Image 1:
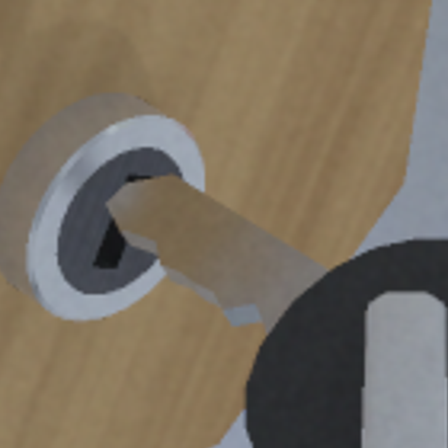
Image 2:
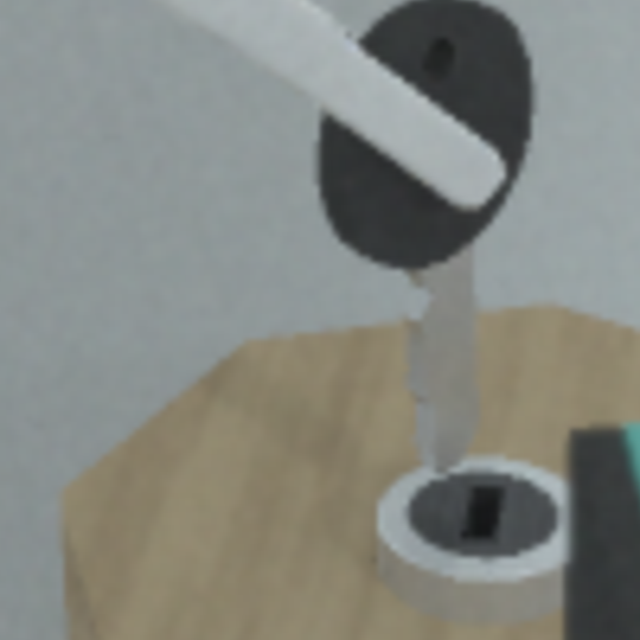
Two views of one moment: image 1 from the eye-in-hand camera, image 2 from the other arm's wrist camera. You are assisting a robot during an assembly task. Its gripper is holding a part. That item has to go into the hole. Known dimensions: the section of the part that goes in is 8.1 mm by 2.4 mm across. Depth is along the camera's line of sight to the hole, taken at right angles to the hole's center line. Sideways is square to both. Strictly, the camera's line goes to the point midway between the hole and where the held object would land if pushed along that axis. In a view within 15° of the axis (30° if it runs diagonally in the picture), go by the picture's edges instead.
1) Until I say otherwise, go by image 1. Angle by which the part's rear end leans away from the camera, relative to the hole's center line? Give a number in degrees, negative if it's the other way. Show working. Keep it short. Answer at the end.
Tip at (122, 202)
20 mm back along its center line: (281, 304)
If it were straight, that would be at (287, 311)
The difference has a component of 7.9 px closer to the camera
At about 7.22 px/mm, that's 7.9 / 7.22 = 1.1 mm
Its rear end leans asin(1.1 / 20) = 3° that way, so its tip points farther from the camera
Answer: -3
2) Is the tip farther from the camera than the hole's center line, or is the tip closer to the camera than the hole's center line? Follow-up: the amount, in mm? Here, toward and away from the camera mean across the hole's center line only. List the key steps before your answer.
Image 1: tip at (122, 202), hole at (122, 221)
Image 2: tip at (441, 465), hole at (483, 513)
Let g be the gap along the axis, d the offset away from image 1's camera, and s the offset downward in image 1
s ≈ -1.4 mm
In image 1 it looks -0.9 mm out along the axis: 0.77 g + 0.63 d = -0.9
In image 2 it looks 4.3 mm out along the axis: 0.83 g - 0.24 d - 0.51 s = 4.3
Solving: g = 2.9 mm, d = -5.0 mm
Answer: closer, 5.0 mm
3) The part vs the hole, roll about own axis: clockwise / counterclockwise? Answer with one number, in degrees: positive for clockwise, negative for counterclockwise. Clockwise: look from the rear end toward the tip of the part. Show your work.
Across its tip, its midline runs from (111, 212) to (132, 192)
Matched to the hole, that would run from (117, 215) to (126, 188)
So it's rolled about 36° clockwise
Answer: 36
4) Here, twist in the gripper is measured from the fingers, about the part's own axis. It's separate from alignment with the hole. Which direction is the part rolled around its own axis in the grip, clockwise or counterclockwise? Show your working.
Across its tip, its midline runs from (111, 212) to (132, 192)
Square in the fingers, that would run from (110, 207) to (133, 196)
So it's rolled about 24° counterclockwise
Answer: counterclockwise
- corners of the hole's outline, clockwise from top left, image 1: (127, 173), (152, 176), (116, 268), (91, 267)
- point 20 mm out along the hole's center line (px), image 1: (281, 328)
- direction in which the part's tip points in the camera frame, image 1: [-0.72, -0.41, 0.57]
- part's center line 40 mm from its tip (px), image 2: (425, 72)
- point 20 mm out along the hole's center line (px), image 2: (486, 326)
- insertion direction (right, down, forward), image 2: [0.03, 0.91, 0.42]
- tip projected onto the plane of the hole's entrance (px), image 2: (441, 491)
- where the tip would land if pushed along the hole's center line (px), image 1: (99, 187)
